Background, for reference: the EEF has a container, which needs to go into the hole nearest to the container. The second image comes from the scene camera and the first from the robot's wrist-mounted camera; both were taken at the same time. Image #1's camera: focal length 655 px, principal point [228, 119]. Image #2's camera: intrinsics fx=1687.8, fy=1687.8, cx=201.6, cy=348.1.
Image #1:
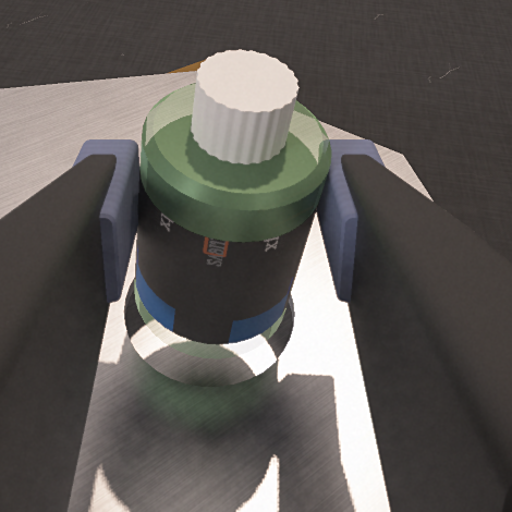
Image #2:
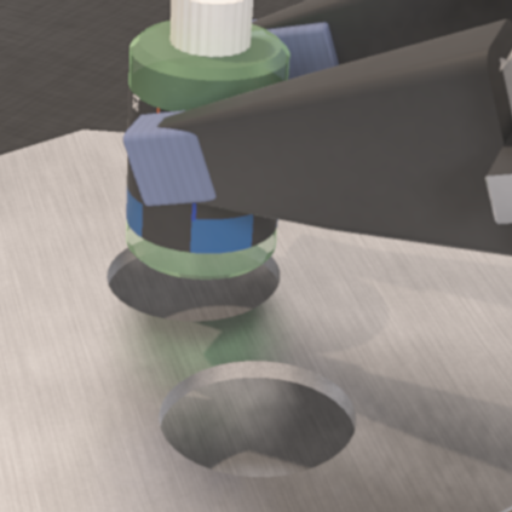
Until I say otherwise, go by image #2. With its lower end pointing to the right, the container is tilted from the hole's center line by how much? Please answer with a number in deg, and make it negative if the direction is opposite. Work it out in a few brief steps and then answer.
Lower end at [200, 247]
50 mm back along its center line: [209, 49]
If it were straight, that would be at [199, 53]
The difference has a component of 10.1 px to the right
At about 4.47 px/mm, that's 10.1 / 4.47 = 2.3 mm
Its top leans asin(2.3 / 50) = 3° that way, so its lower end points to the left
Answer: -3
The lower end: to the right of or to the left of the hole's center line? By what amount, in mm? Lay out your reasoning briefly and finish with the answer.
Lower end at [200, 247], hole at [193, 274]
Gap along the axis ≈ 7.9 mm
Pushed straight in, it lands at [200, 276]
Its miss has a component of 7.1 px to the right
Scale that way ≈ 4.13 px/mm
Offset = 7.1 / 4.13 = 1.7 mm
Answer: right, 1.7 mm
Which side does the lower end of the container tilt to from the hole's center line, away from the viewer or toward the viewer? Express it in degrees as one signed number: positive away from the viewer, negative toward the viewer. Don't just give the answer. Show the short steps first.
Lower end at [200, 247]
50 mm back along its center line: [209, 49]
If it were straight, that would be at [199, 53]
The difference has a component of 4.6 px away from the viewer
At about 1.81 px/mm, that's 4.6 / 1.81 = 2.5 mm
Its top leans asin(2.5 / 50) = 3° that way, so its lower end points toward the viewer
Answer: -3
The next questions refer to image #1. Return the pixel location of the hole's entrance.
[210, 306]
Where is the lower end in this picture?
[210, 293]
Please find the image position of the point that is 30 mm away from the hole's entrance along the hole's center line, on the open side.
[215, 224]
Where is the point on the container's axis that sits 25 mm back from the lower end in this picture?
[222, 224]
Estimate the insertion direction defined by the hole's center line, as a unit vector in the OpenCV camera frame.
[-0.06, 0.78, 0.63]
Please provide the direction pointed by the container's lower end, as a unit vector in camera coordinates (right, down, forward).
[-0.12, 0.76, 0.64]
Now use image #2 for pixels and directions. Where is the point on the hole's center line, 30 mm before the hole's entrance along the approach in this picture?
[192, 163]
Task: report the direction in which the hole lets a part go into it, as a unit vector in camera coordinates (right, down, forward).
[0.00, 0.83, 0.55]
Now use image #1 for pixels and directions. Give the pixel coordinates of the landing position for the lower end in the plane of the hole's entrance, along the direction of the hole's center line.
[209, 312]
